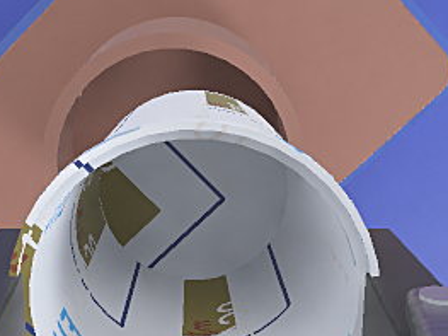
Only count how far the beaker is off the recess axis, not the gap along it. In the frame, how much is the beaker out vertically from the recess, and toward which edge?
1.9 mm, toward the bottom edge

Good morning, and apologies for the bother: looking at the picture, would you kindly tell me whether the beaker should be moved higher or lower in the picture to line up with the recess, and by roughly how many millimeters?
Higher, by 1.9 mm

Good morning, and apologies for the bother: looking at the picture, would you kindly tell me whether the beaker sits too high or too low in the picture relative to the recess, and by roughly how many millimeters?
Too low, by 1.9 mm

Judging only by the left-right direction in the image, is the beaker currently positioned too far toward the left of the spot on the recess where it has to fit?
No
